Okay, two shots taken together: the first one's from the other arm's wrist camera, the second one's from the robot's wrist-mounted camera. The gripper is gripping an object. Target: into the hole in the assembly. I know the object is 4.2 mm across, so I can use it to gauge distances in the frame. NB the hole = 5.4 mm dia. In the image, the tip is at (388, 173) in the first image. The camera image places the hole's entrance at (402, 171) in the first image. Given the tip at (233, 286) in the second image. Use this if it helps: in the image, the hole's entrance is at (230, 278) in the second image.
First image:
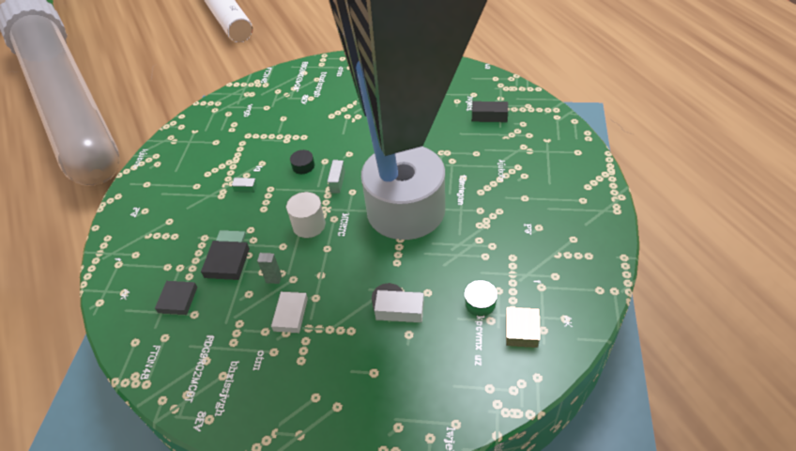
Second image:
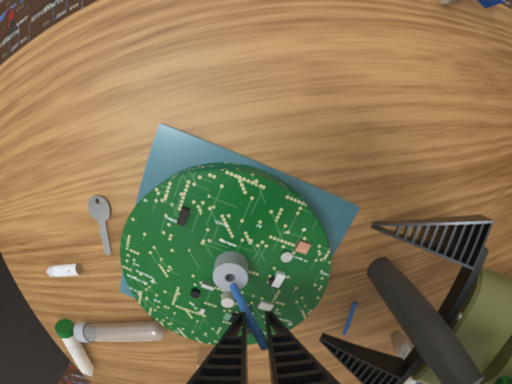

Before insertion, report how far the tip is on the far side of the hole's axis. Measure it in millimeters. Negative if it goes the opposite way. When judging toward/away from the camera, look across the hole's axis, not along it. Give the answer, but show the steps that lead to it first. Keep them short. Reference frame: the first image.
The first image: tip at (388, 173), hole at (402, 171)
The second image: tip at (233, 286), hole at (230, 278)
Let g be the gap along the axis, d the offset away from the first image's camera, and s the offset to the right in the first image
s ≈ -3.2 mm
In the first image it looks -0.1 mm out along the axis: 0.71 g + 0.7 d + 0.01 s = -0.1
In the second image it looks 1.9 mm across the axis (right is positive): -0.99 d + 0.1 s = 1.9
Solving: g = 2.1 mm, d = -2.2 mm
=> -2.2
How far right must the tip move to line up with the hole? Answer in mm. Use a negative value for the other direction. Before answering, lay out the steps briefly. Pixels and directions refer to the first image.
Tip at (388, 173), hole at (402, 171)
Gap along the axis ≈ 2.1 mm
Pushed straight in, it lands at (389, 179)
Its miss has a component of 14.3 px left
Scale that way ≈ 4.45 px/mm
Offset = 14.3 / 4.45 = 3.2 mm
=> 3.2
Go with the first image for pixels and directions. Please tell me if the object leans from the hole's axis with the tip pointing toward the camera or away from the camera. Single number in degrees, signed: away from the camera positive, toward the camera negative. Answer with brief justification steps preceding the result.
Tip at (388, 173)
10 mm back along its center line: (385, 153)
If it were straight, that would be at (384, 139)
The difference has a component of 11.9 px toward the camera
At about 3.28 px/mm, that's 11.9 / 3.28 = 3.6 mm
Its back end leans asin(3.6 / 10) = 21° that way, so its tip points away from the camera
=> 21
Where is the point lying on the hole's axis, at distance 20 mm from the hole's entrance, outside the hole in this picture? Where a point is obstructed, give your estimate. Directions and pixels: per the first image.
(396, 100)
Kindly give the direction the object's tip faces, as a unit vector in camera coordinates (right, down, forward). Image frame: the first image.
[0.06, 0.32, 0.94]
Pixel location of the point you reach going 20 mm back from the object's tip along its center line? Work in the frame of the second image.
(246, 312)
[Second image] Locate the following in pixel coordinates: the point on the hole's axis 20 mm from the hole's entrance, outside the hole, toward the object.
(228, 303)
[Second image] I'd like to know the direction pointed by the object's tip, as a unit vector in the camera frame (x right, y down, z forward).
[-0.39, -0.36, 0.85]
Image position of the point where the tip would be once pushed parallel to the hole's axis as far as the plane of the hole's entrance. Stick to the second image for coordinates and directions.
(233, 283)
